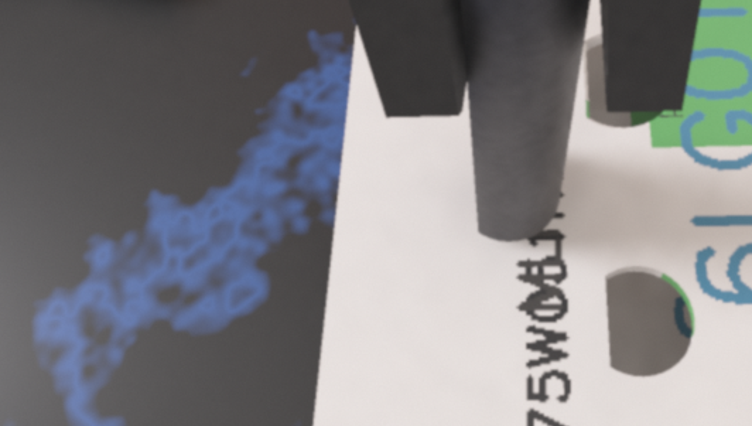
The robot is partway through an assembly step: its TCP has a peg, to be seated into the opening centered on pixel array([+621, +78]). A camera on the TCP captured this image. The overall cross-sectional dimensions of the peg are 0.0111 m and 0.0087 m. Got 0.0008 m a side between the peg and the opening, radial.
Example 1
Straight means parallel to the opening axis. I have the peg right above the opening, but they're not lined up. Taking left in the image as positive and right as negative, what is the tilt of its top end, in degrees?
-2.9°
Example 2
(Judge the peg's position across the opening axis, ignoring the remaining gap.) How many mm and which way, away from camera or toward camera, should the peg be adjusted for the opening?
15.2 mm away from the camera.
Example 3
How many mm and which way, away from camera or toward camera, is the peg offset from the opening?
15.2 mm toward the camera.
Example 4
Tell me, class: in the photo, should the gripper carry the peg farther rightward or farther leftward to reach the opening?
It should carry it farther rightward.
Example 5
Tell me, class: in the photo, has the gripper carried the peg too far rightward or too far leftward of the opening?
It has carried it too far leftward.
